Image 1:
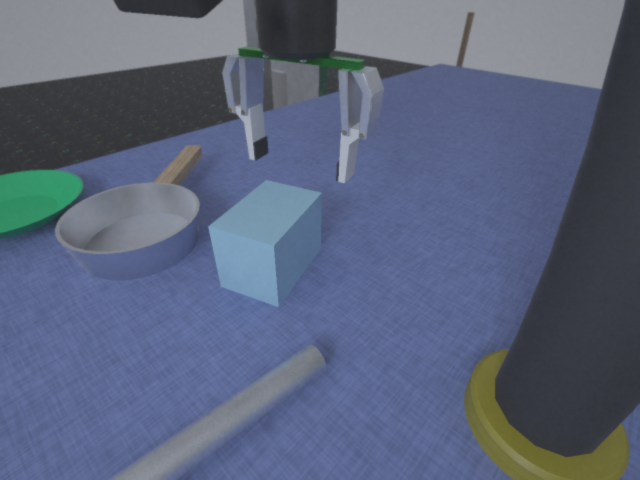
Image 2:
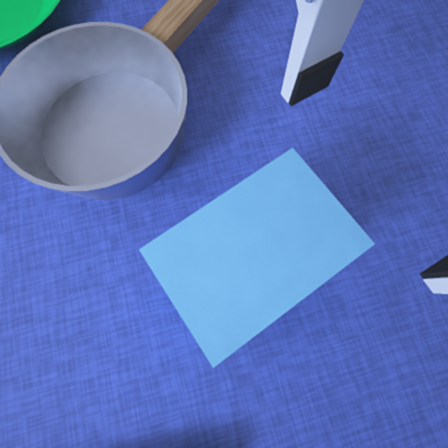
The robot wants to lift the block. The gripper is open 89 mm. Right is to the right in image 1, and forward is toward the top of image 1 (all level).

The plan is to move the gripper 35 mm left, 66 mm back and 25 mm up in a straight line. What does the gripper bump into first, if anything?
Nothing
